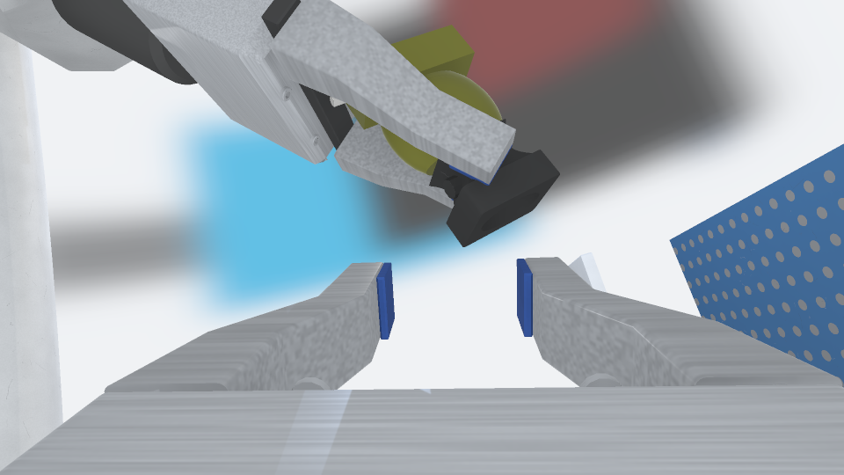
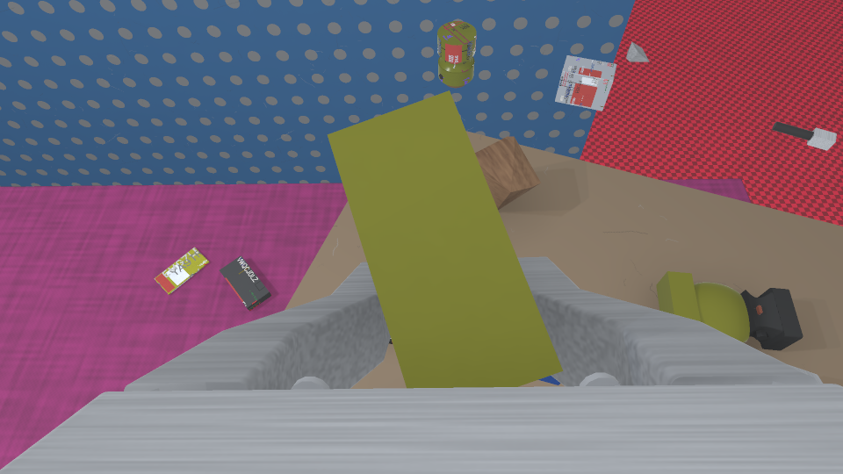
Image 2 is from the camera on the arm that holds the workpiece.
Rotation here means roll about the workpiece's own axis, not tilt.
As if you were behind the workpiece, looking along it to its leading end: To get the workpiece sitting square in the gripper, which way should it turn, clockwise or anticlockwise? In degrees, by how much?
clockwise, 17.9°

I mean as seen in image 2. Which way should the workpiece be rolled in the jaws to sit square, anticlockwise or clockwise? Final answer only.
clockwise

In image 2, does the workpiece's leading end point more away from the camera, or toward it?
away

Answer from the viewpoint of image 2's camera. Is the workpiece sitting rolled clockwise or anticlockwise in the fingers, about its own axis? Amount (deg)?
anticlockwise, 17.9°
